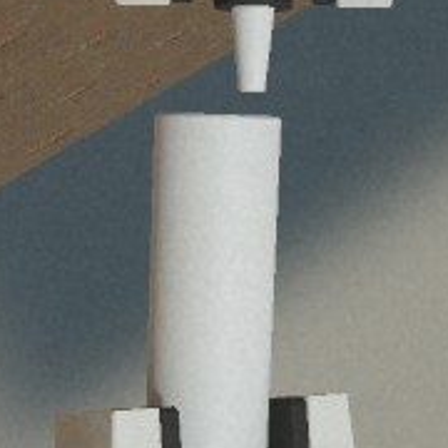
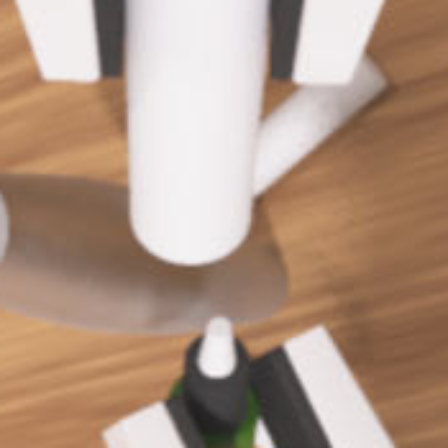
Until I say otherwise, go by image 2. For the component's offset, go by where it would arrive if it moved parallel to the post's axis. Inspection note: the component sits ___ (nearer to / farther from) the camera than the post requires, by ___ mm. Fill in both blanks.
Farther from, 12.4 mm
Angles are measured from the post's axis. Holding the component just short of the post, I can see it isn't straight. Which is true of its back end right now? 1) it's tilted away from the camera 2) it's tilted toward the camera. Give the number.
1
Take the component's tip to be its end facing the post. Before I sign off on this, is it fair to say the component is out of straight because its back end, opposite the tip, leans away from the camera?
Yes
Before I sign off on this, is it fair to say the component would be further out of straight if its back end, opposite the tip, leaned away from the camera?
Yes
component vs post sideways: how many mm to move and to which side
3.6 mm, right
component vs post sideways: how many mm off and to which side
3.6 mm, left
